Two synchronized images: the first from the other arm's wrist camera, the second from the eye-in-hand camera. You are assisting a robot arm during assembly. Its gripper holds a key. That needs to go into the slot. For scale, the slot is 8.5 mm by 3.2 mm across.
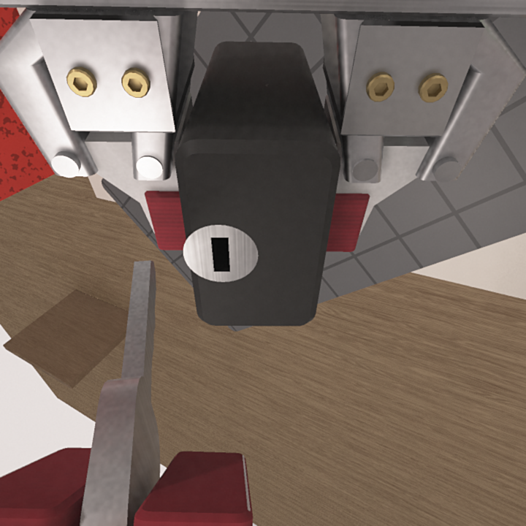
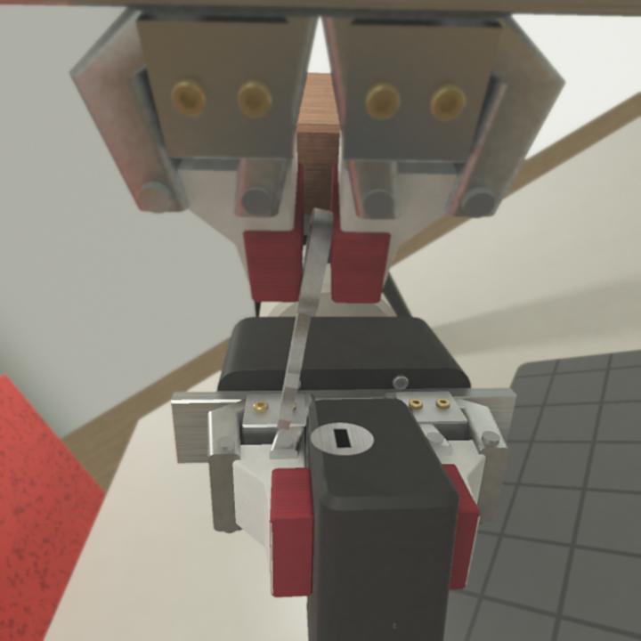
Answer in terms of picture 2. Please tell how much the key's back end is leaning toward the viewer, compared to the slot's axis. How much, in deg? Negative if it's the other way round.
-1
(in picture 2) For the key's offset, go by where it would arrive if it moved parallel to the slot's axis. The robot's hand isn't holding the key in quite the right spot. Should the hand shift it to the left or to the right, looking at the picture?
It should shift it to the right.
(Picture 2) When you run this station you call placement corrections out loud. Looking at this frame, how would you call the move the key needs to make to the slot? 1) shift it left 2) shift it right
2
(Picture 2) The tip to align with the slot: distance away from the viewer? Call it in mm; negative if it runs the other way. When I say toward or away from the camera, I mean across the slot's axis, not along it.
1.1
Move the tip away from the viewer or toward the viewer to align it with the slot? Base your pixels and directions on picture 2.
Away
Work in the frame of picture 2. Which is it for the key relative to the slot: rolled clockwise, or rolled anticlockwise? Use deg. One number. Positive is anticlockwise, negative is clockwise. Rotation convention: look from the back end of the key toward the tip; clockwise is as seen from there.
-2
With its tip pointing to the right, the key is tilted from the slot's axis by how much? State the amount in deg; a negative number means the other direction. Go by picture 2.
-10
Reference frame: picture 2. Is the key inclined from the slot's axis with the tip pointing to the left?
Yes
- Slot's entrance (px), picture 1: (220, 255)
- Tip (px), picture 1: (146, 267)
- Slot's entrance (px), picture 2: (342, 438)
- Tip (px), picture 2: (282, 426)
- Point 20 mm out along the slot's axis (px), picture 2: (344, 353)
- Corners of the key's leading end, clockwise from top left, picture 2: (277, 422), (289, 424), (288, 429), (276, 428)
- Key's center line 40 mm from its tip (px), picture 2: (317, 244)
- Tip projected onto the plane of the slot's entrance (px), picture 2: (283, 439)
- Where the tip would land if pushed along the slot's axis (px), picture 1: (150, 255)
